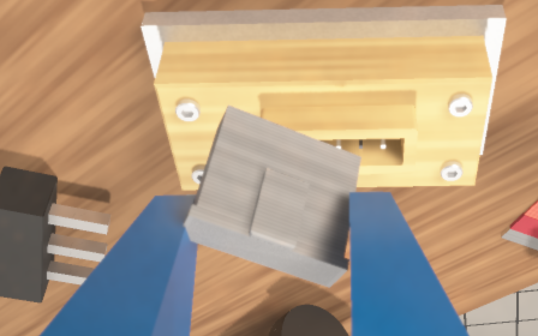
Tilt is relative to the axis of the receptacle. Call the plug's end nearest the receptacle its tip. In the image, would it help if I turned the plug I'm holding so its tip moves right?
No
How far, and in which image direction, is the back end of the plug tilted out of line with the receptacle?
8° to the left
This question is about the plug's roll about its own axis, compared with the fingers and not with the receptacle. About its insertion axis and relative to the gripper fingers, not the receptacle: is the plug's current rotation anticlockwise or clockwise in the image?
clockwise
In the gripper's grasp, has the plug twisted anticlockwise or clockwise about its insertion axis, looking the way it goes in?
Clockwise
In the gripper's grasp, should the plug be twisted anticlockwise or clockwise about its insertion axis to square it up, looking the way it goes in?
Anticlockwise
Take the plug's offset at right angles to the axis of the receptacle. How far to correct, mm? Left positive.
-9 mm
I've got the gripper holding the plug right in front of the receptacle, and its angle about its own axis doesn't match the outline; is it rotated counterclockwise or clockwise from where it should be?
It's rotated 25° clockwise from where it should be.
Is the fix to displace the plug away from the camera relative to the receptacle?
Yes
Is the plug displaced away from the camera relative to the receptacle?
No
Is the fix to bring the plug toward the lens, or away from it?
Away from the lens, 10 mm.
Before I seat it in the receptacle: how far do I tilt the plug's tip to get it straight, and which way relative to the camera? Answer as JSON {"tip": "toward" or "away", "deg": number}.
{"tip": "away", "deg": 8}
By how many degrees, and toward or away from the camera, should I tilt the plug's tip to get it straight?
8 degrees, away from the camera.
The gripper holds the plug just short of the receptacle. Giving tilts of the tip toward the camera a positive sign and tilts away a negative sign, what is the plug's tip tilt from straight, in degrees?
+8°
